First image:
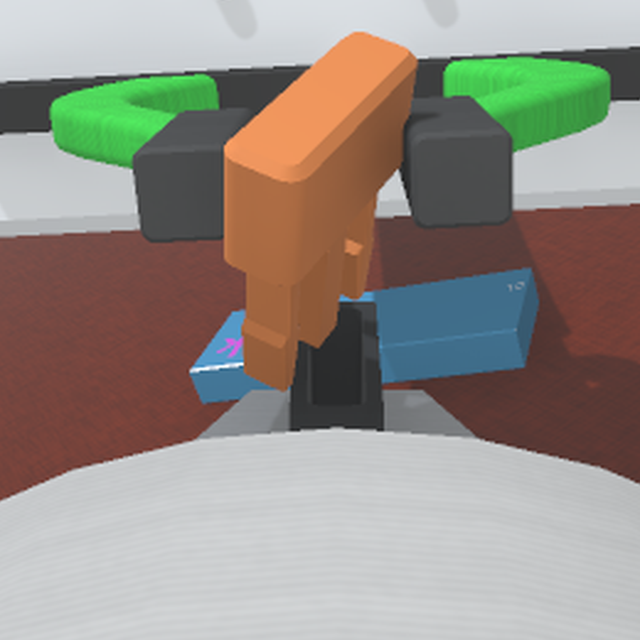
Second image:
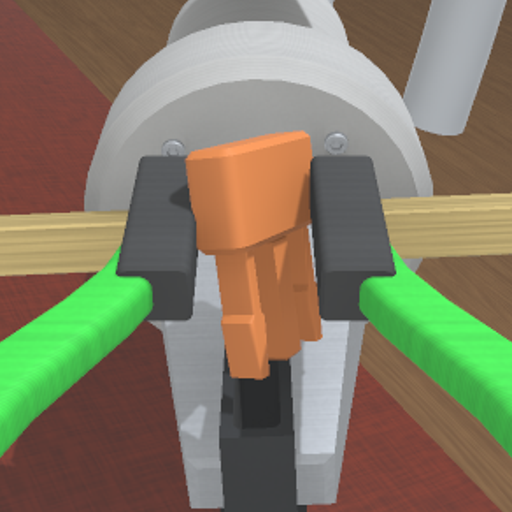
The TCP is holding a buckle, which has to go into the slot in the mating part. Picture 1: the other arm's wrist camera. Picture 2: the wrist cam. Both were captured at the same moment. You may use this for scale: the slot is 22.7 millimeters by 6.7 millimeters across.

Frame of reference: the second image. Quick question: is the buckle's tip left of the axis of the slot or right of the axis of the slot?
right
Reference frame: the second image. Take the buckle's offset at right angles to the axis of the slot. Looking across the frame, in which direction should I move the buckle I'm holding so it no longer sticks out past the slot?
To the left.
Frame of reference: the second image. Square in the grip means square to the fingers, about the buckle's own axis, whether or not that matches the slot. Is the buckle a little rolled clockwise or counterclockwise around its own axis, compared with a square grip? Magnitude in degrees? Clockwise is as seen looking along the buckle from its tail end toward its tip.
30° clockwise
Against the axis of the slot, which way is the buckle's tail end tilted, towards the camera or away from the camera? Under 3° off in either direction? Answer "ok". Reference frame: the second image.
away
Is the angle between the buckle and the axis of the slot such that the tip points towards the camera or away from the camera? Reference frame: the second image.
towards
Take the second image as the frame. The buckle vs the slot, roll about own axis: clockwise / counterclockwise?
clockwise
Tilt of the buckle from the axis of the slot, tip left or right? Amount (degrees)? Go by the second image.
5° right
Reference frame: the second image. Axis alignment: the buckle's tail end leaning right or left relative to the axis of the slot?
left
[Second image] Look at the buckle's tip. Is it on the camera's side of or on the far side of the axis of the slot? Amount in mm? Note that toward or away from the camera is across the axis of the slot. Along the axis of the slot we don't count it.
0.5 mm to the far side
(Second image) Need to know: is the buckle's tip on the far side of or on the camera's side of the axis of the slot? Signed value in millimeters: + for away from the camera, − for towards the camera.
0.5
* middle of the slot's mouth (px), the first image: [336, 352]
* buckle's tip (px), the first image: [306, 330]
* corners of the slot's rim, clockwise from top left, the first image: [310, 308], [362, 308], [367, 405], [305, 405]
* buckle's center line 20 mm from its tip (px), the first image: [318, 196]
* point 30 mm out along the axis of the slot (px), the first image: [335, 105]
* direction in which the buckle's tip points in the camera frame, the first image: [-0.08, 0.67, 0.74]
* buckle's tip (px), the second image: [279, 356]
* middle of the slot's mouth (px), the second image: [256, 379]
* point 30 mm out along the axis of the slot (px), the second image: [246, 195]
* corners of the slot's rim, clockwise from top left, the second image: [236, 337], [277, 336], [280, 427], [232, 429]
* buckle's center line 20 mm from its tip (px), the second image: [261, 223]
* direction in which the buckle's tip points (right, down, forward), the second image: [0.13, 0.99, 0.04]
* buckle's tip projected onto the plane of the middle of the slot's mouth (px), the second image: [280, 375]
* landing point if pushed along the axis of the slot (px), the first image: [307, 355]
